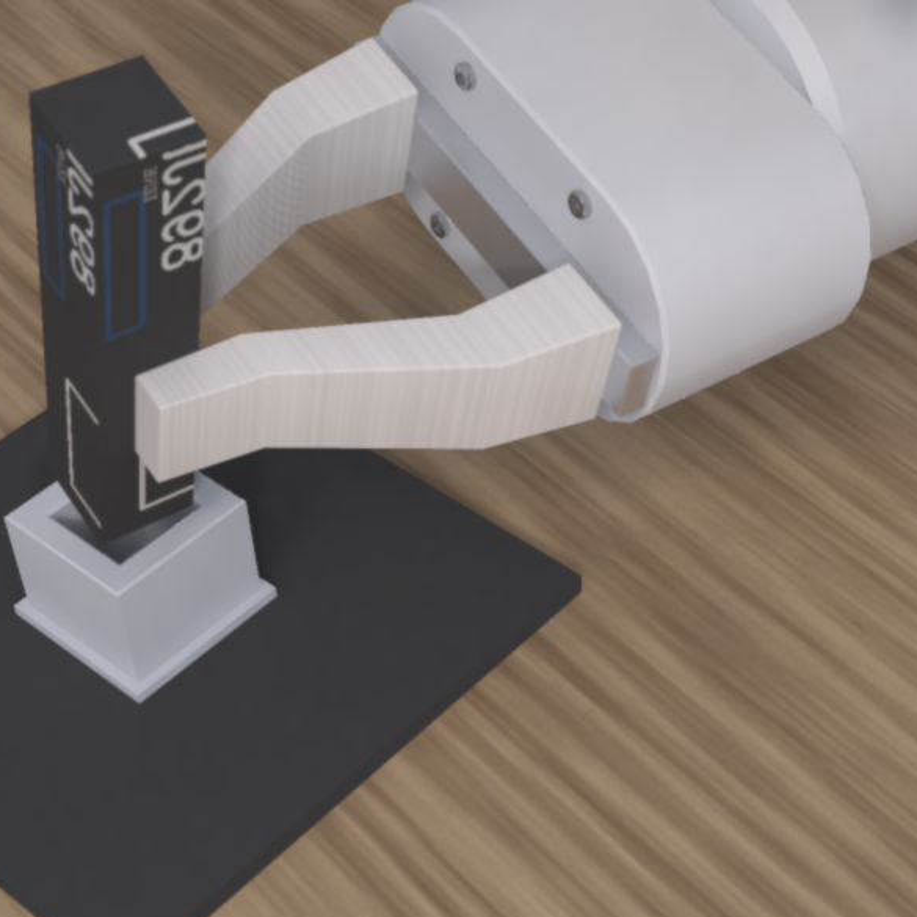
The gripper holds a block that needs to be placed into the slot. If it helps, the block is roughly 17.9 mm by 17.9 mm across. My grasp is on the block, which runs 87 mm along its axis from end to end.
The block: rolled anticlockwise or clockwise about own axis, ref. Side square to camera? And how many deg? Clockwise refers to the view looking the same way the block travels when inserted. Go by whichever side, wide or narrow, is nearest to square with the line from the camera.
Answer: 28° anticlockwise
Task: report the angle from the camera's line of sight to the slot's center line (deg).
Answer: 47
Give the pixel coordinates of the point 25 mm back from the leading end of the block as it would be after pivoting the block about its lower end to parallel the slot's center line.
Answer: (97, 379)
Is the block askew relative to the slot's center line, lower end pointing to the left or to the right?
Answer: Left
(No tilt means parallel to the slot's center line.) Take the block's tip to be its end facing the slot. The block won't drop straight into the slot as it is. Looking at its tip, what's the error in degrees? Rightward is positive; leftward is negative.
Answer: -7°
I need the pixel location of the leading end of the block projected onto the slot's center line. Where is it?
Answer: (116, 471)
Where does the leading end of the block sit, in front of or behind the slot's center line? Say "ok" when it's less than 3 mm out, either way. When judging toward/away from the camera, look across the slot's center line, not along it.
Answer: In front
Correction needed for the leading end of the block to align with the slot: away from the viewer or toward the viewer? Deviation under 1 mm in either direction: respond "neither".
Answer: Away
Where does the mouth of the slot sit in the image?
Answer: (124, 507)
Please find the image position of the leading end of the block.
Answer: (122, 489)
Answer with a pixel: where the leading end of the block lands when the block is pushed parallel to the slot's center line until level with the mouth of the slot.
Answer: (130, 526)
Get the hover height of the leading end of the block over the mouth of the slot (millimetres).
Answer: 8.9
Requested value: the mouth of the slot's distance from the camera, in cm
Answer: 37.2 cm
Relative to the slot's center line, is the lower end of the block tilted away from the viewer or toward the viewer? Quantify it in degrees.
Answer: 12° away
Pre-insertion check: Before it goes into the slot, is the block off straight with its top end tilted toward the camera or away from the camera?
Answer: Its top end is tilted 12° toward the camera.
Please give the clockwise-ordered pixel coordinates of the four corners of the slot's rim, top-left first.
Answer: (48, 513), (129, 456), (200, 502), (120, 561)
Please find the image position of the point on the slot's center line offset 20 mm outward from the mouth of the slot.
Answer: (105, 423)
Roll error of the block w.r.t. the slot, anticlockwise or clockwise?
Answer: Clockwise
